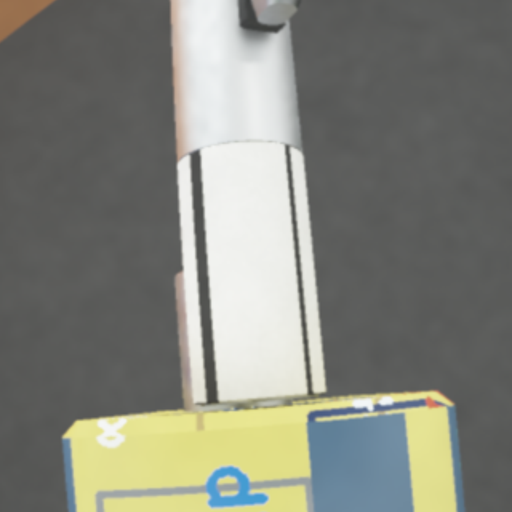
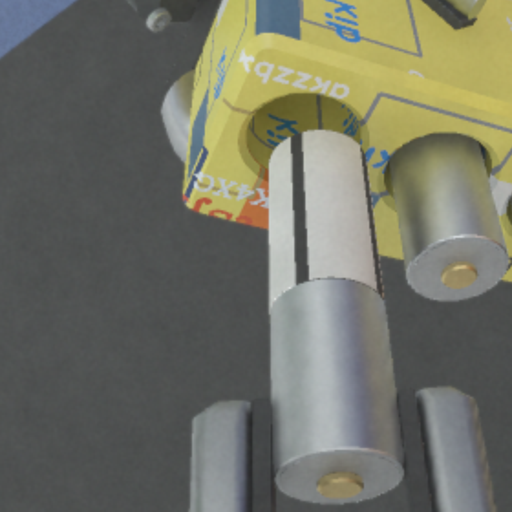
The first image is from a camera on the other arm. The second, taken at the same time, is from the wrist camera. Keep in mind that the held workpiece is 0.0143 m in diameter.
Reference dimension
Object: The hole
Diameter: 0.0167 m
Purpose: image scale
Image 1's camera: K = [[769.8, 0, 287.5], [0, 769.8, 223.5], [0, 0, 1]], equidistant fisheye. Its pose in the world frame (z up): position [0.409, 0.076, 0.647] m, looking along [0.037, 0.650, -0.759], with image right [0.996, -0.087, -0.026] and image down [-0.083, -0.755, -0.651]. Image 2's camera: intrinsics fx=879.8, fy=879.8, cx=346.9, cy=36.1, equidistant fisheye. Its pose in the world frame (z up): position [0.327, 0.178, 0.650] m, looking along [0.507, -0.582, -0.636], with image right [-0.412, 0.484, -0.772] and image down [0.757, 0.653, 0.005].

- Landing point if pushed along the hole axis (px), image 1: x=260, y=407
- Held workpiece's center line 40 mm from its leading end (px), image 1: x=232, y=58
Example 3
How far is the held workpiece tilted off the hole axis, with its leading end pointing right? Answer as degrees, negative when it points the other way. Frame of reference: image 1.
0.0
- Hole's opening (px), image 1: x=233, y=410
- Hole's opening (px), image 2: x=303, y=142
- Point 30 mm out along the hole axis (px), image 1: x=213, y=134
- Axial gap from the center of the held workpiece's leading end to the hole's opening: 0.1 cm
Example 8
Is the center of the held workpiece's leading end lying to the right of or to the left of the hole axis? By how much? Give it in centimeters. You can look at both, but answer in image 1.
Right, 0.3 cm
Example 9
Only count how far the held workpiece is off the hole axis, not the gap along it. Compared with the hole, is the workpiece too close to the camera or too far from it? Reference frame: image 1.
Too far
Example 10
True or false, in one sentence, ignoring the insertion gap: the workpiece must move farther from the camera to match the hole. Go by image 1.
False, it must not move farther from the camera.
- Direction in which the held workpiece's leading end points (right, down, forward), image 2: [-0.07, -0.58, 0.81]
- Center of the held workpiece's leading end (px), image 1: x=260, y=401
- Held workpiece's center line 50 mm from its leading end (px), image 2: x=339, y=480
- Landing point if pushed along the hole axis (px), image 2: x=317, y=161
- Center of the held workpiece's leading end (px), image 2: x=317, y=164
